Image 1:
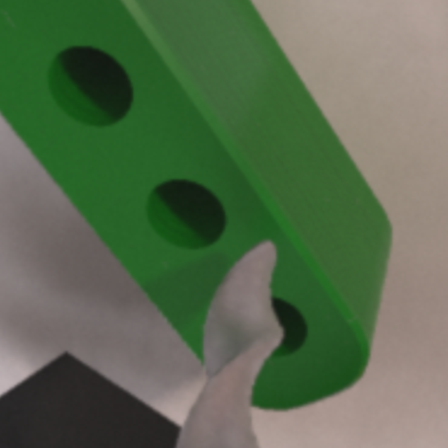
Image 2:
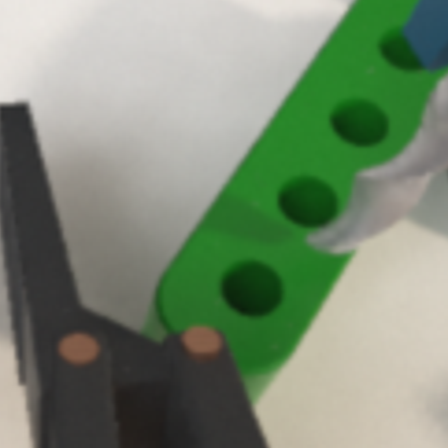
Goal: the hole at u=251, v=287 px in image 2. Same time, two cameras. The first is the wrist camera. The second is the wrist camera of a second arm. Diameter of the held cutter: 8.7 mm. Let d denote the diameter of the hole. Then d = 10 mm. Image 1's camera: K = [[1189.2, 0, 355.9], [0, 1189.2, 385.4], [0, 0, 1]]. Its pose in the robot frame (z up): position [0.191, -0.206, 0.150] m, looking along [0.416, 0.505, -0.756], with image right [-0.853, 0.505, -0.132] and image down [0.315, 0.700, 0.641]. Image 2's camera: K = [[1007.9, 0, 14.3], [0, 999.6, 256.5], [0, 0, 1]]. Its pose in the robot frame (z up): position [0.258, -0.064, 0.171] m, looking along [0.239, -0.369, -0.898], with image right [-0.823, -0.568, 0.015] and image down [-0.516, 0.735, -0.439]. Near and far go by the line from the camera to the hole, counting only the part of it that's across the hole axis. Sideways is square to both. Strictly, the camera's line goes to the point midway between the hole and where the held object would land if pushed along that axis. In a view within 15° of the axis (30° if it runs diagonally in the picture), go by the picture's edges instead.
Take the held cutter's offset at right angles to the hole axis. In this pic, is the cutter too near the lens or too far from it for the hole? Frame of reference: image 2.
Too far

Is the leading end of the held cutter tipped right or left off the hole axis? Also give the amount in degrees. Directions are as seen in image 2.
Left, 6 degrees

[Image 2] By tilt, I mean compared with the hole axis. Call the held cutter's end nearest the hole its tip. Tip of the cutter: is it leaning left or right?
Left.

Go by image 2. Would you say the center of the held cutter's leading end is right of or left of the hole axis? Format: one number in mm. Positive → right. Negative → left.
6.8

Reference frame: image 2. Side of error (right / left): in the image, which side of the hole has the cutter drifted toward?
Right

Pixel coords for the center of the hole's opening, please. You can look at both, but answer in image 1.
[269, 326]

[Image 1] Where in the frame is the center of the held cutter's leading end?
[255, 269]

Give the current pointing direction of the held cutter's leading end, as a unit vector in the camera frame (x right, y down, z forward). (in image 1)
[0.03, -0.61, 0.79]

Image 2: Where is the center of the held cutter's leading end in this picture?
[333, 241]

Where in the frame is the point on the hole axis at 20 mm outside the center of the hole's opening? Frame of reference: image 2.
[284, 228]

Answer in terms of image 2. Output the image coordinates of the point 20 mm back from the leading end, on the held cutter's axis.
[391, 183]

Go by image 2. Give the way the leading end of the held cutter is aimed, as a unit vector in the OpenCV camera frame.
[-0.10, 0.37, 0.92]

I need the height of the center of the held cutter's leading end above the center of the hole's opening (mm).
5.7 mm

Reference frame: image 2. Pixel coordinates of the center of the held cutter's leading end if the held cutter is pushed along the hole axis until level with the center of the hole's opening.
[322, 257]

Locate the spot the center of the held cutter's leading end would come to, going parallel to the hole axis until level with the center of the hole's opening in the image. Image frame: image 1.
[264, 243]

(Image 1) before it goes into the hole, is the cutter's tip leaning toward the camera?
no

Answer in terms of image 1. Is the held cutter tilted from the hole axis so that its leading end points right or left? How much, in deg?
Left, 5 degrees

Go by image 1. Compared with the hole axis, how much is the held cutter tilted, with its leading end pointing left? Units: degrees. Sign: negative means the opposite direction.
5
